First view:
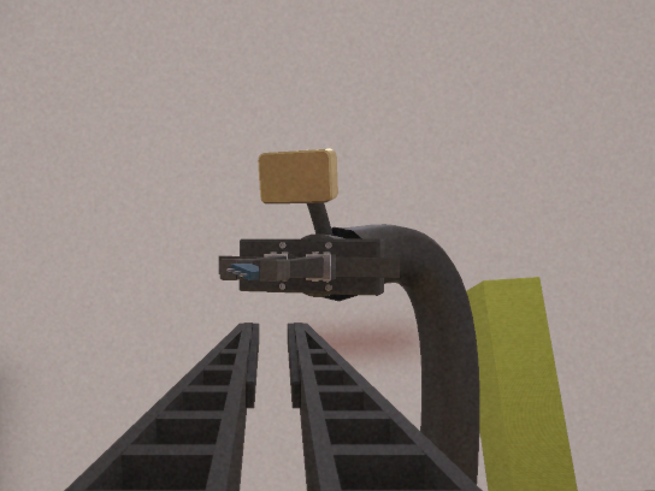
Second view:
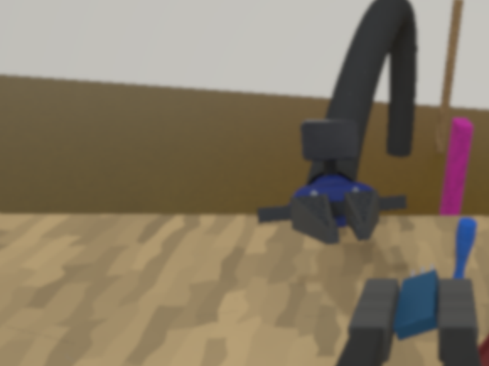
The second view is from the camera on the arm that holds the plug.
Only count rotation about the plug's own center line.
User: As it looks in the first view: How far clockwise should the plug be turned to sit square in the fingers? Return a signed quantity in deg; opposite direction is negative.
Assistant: -20
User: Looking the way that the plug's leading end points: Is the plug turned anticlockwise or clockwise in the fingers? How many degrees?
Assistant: Anticlockwise, 20°
